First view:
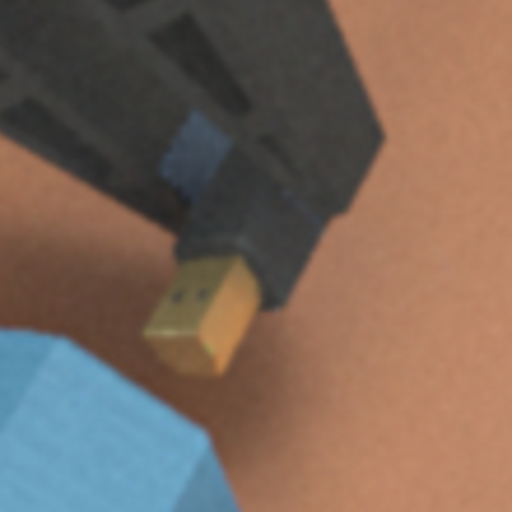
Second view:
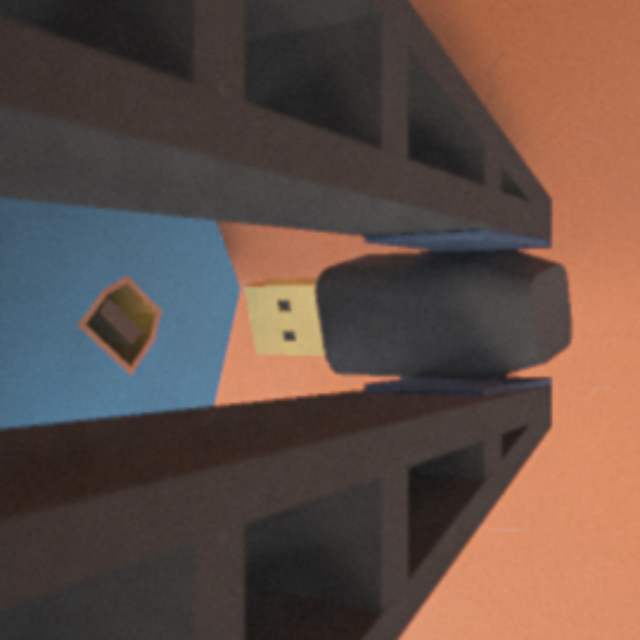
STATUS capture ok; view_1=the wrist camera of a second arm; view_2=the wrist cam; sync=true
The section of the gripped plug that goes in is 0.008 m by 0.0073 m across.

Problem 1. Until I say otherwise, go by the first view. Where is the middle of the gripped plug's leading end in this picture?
(185, 354)
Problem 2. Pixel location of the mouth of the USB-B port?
(88, 459)
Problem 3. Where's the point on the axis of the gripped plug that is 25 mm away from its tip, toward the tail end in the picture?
(270, 201)
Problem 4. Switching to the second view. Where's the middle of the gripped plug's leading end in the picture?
(269, 312)
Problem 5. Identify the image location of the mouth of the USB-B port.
(125, 321)
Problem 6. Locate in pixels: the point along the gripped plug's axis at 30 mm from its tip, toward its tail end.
(493, 312)
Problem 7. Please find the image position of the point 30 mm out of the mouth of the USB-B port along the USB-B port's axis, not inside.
(315, 323)
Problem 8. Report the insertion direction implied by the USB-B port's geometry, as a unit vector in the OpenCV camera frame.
[-0.88, 0.00, 0.47]
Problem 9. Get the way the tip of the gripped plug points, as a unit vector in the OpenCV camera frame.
[-0.88, 0.00, 0.47]
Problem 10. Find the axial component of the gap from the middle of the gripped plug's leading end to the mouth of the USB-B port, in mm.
19.5 mm
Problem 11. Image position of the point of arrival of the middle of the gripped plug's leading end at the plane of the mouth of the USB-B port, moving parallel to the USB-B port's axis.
(154, 312)
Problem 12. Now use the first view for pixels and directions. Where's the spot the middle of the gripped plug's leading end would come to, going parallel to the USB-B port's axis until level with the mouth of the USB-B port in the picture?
(111, 487)
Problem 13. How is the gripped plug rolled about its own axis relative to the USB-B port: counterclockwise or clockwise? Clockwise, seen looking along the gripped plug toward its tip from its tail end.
clockwise
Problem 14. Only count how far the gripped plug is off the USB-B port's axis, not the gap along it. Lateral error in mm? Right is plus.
3.5 mm
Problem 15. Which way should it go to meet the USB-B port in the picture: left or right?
Left
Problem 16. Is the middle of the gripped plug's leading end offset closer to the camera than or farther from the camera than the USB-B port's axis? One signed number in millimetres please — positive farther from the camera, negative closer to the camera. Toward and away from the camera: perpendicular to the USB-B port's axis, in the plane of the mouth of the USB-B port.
3.0
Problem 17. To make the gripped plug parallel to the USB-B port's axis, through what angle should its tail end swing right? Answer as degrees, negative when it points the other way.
0
